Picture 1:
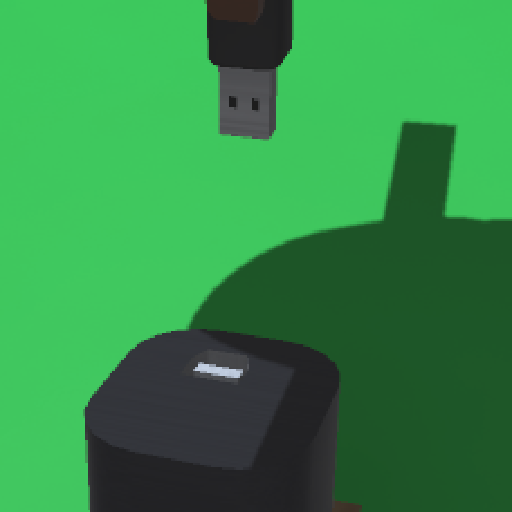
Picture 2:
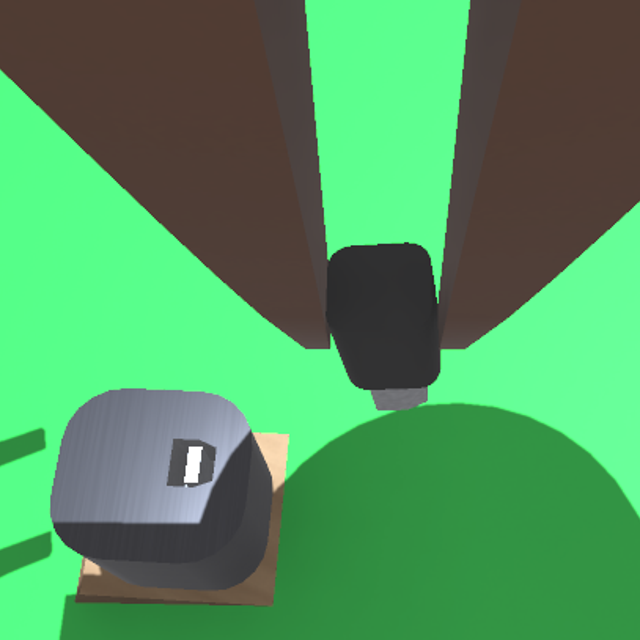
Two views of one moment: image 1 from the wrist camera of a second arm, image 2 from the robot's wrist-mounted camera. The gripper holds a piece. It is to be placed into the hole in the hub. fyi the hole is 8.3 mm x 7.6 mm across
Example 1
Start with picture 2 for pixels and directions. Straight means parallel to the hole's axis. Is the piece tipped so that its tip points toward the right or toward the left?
Its tip points toward the right.
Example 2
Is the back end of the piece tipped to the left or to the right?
left
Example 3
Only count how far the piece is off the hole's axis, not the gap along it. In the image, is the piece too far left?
No
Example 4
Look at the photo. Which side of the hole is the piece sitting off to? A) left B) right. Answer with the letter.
B
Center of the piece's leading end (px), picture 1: x=250, y=128
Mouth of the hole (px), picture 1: x=218, y=365
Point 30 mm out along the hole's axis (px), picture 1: x=220, y=158
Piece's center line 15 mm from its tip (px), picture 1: x=250, y=36
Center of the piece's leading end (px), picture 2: x=402, y=384
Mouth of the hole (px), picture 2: x=192, y=463
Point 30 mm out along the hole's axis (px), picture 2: x=145, y=398
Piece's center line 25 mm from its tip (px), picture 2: x=383, y=306
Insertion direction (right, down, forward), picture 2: [0.05, 0.37, 0.93]
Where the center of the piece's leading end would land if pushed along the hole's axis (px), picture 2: x=401, y=435
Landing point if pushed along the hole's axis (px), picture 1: x=247, y=260
